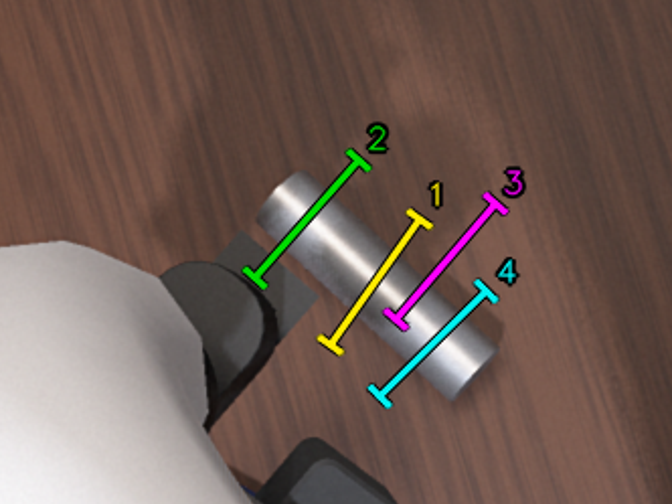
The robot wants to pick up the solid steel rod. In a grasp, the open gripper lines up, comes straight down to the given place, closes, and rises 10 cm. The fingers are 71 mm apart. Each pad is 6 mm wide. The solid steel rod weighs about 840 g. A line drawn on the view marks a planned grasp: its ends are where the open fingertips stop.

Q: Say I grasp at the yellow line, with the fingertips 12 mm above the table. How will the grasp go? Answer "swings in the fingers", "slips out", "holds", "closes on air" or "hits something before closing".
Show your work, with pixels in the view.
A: Open fingertips: (330, 345) and (419, 219)
Way in: clear.
The fingers overlap it by 22 mm from their tips.
Width at the pads: 34 mm
Once gripped, the pads press on it about 10° from head-on.
Weight: about 840 g
Center of mass: (377, 284), 3 mm horizontally from the middle of where it's gripped
The pads can hold that.
Answer: holds
